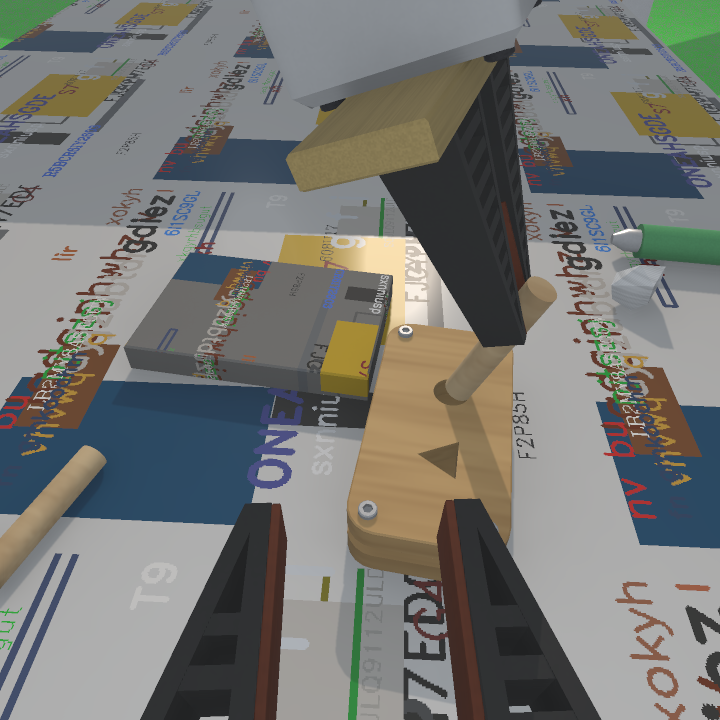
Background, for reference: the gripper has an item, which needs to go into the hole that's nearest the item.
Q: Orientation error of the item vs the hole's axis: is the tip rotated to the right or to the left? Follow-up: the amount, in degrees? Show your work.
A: Tip at (458, 389)
30 mm back along its center line: (513, 323)
If it were straight, that would be at (472, 307)
The difference has a component of 43.2 px to the right
At about 4.08 px/mm, that's 43.2 / 4.08 = 10.6 mm
Its upper end leans asin(10.6 / 30) = 21° that way, so its tip points to the left
Answer: left, 21 deg
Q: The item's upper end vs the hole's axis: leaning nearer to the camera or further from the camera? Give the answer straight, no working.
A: nearer
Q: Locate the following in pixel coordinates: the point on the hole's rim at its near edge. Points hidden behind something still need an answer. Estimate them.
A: (449, 405)
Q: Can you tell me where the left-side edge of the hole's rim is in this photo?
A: (433, 389)
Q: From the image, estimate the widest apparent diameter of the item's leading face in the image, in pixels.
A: 28 px
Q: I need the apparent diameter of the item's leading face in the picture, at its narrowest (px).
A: 20 px
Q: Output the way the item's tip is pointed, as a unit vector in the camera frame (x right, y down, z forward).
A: [-0.35, 0.59, 0.73]
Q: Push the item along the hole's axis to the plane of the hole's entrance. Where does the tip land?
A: (457, 392)
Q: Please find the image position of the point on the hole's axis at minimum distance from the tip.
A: (452, 388)
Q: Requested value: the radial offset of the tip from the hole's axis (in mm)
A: 1.7 mm
